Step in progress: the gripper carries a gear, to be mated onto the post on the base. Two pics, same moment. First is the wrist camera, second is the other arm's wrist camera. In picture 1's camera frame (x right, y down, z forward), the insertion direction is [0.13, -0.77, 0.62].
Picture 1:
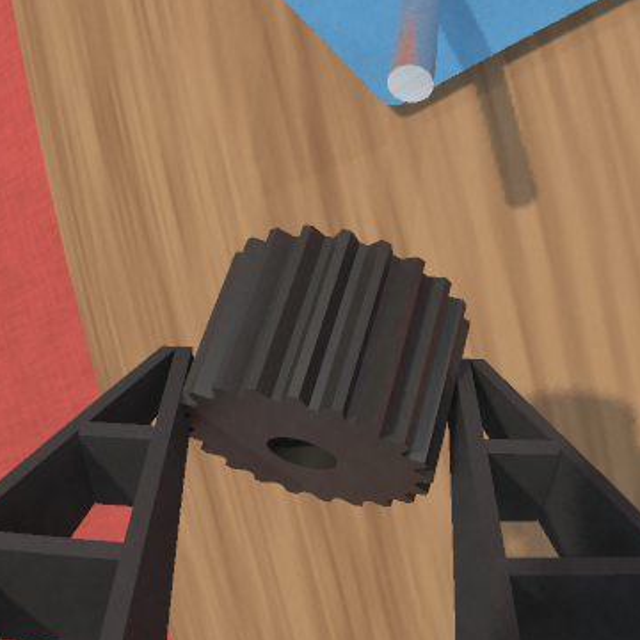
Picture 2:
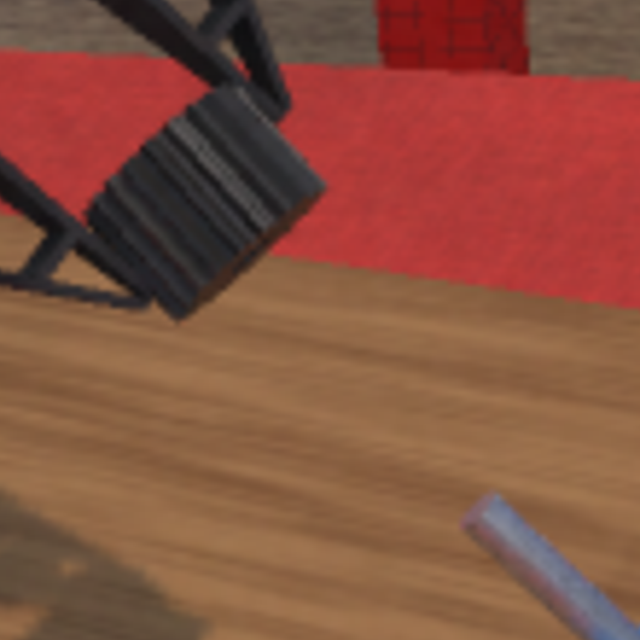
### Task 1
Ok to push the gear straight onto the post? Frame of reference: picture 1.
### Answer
Not yet. Tilt the gear's tail end 7 degrees right and 10 degrees closer to the camera, pivoting on its leading end. Shift the gear 3.4 mm right and 3.4 mm farther from the camera. Then guide it straight on.

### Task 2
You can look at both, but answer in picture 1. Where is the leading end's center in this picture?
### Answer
(348, 301)

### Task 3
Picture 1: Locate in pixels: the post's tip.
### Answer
(410, 83)

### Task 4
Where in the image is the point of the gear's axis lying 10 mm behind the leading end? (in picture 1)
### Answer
(322, 385)

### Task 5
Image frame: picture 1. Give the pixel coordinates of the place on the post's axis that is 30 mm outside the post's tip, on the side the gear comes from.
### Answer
(390, 234)

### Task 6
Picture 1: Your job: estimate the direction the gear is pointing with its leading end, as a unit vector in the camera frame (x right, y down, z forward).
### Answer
[0.26, -0.84, 0.47]

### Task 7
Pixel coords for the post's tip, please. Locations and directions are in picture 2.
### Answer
(477, 509)

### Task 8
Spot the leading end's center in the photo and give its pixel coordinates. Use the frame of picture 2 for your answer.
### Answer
(251, 254)

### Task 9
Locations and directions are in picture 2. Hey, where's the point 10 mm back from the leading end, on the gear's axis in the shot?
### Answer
(198, 195)

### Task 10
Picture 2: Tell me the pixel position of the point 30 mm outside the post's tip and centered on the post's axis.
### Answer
(308, 351)

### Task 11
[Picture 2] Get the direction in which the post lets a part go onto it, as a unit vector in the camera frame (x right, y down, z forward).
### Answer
[0.73, 0.67, 0.12]

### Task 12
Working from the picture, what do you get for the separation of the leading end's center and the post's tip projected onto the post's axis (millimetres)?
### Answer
43.9

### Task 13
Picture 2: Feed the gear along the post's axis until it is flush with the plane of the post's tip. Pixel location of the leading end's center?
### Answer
(502, 490)

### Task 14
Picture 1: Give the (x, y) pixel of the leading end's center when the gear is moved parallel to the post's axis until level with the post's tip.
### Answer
(388, 60)

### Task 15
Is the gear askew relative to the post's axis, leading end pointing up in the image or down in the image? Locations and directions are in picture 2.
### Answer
Down

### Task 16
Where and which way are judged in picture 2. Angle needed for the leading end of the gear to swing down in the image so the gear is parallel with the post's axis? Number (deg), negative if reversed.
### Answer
-5

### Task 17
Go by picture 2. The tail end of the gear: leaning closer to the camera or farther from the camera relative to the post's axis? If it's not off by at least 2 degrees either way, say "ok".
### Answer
Farther

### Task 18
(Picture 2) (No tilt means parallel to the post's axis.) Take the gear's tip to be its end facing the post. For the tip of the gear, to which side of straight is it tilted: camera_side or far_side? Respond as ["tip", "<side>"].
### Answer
["tip", "camera_side"]
